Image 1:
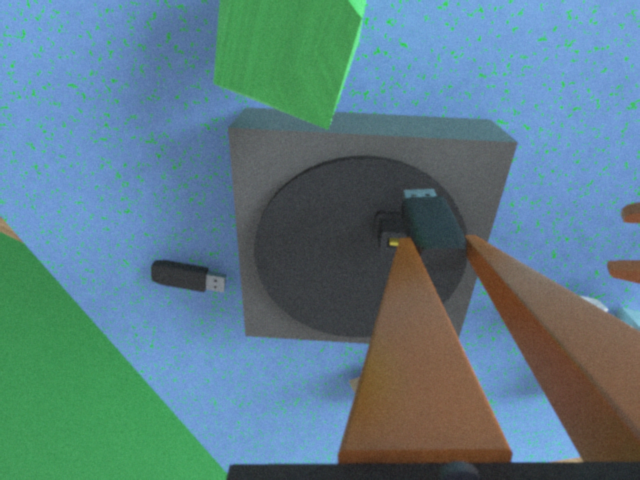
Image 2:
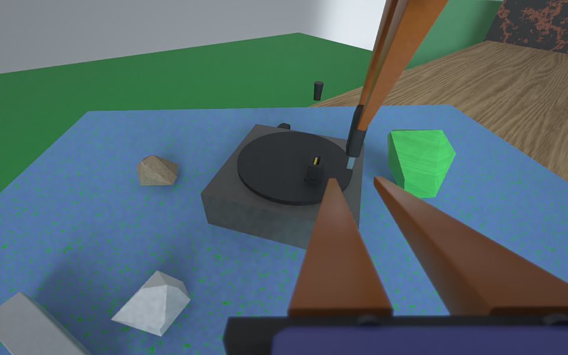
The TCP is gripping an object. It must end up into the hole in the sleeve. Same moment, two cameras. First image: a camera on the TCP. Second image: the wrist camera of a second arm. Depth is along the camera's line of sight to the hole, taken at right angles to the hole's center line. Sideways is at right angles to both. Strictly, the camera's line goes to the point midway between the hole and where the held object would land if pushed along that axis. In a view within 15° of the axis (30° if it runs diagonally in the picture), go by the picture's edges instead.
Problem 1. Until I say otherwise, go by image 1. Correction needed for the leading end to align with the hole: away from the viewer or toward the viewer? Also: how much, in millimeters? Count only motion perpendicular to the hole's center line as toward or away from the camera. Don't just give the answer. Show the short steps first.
Image 1: leading end at [418, 194], hole at [401, 243]
Image 2: leading end at [348, 164], hole at [316, 160]
Let g be the gap along the axis, d the offset away from image 1's camera, and s the offset to the right in image 1
s ≈ 12.2 mm
In image 1 it looks -17.7 mm out along the axis: 0.54 g + 0.84 d - 0.05 s = -17.7
In image 2 it looks 0.3 mm out along the axis: 0.82 g - 0.17 d - 0.55 s = 0.3
Solving: g = 3.8 mm, d = -22.8 mm
Answer: Away, 22.8 mm

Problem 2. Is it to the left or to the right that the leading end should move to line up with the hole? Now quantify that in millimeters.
Left, 12.2 mm

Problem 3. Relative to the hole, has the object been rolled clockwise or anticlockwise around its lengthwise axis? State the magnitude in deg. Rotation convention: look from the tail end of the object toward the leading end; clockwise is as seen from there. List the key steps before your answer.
Across its leading end, its midline runs from [402, 195] to [433, 193]
Matched to the hole, that would run from [403, 193] to [433, 195]
So it's rolled about 6° anticlockwise
Answer: Anticlockwise, 6°
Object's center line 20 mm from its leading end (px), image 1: [427, 218]
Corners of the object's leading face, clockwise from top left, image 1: [403, 189], [433, 188], [432, 198], [402, 200]
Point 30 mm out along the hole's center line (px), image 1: [411, 285]
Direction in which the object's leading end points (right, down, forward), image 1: [0.05, -0.52, 0.85]
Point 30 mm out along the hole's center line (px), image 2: [321, 127]
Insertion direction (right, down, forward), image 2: [-0.04, 0.76, 0.65]
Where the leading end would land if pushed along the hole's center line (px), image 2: [347, 168]
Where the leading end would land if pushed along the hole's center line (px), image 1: [416, 190]

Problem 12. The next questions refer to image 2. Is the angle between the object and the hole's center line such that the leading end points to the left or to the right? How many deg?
0°

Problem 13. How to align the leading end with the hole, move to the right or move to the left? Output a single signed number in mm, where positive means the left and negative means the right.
25.7
